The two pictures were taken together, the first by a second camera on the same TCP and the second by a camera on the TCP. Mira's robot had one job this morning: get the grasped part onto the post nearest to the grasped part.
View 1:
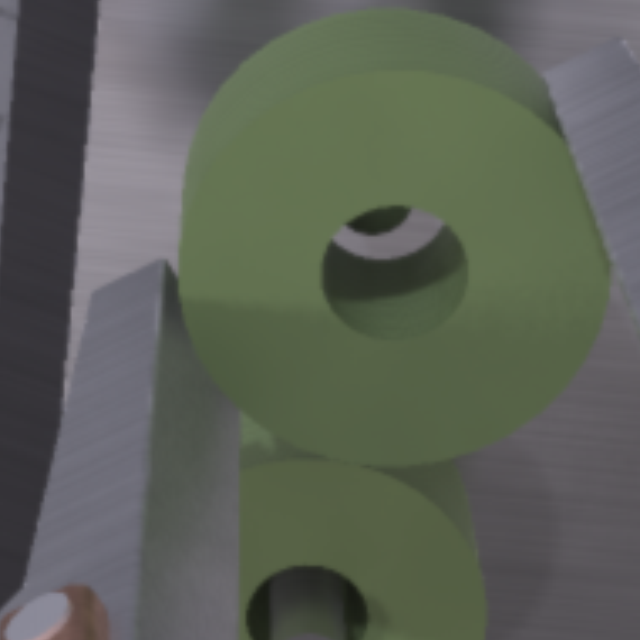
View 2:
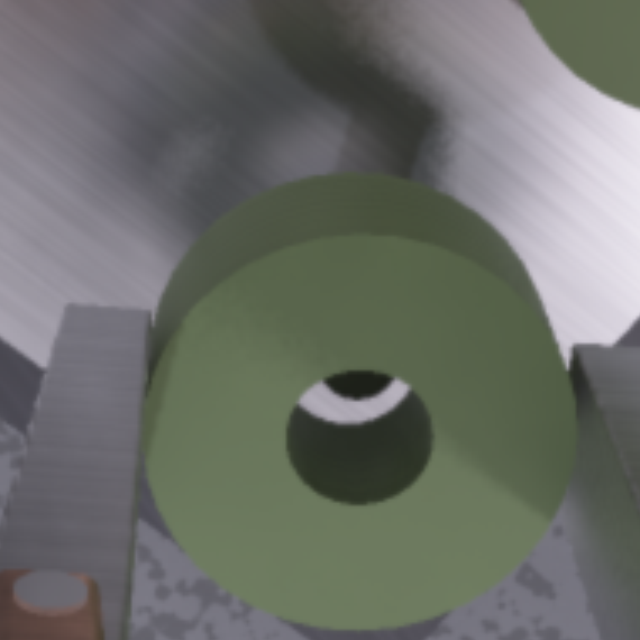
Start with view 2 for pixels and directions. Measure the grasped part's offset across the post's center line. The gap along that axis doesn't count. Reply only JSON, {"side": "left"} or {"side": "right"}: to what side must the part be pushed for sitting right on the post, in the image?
{"side": "right"}

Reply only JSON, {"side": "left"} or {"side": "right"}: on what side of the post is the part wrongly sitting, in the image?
{"side": "left"}

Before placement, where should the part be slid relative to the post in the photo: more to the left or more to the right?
It should be slid more to the right.
